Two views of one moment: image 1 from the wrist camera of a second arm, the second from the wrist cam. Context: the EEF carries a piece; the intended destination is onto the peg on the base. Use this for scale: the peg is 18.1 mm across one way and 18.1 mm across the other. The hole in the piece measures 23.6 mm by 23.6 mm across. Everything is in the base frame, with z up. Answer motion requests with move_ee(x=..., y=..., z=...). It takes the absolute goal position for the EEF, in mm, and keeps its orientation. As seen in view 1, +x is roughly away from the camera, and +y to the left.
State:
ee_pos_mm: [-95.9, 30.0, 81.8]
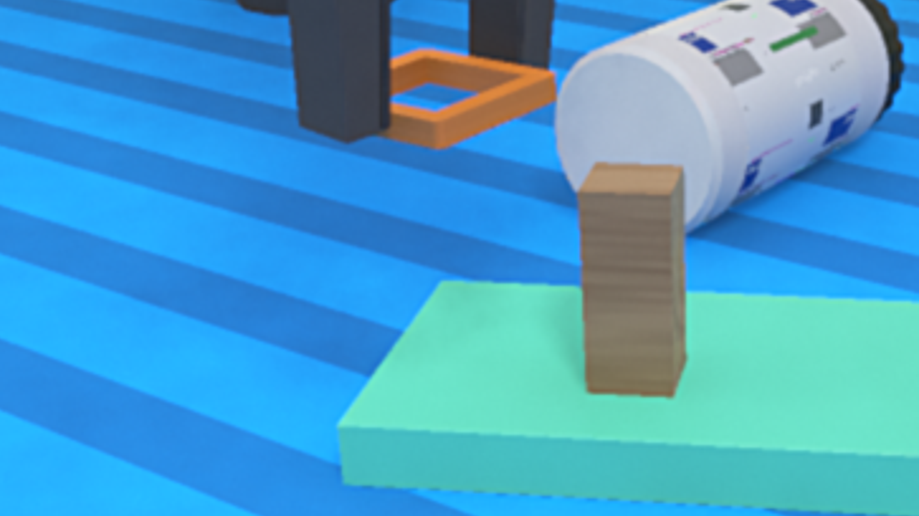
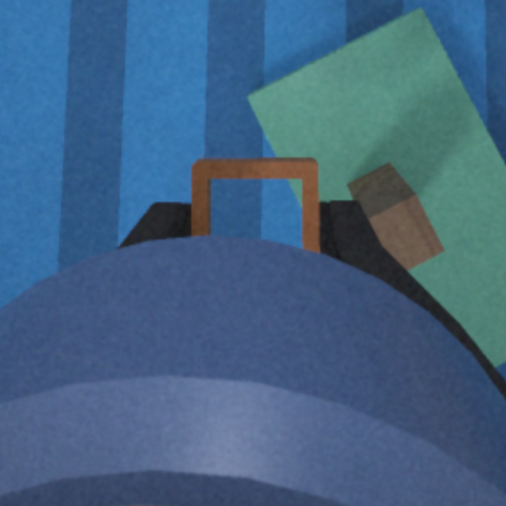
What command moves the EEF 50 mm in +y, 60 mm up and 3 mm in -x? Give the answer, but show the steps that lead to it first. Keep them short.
Now at [-95.9, 30.0, 81.8]
Move by [-3.0, 50.0, 60.0]
x: -95.9 - 3.0 = -98.9
y: 30.0 + 50.0 = 80.0
z: 81.8 + 60.0 = 141.8
=> move_ee(x=-98.9, y=80.0, z=141.8)
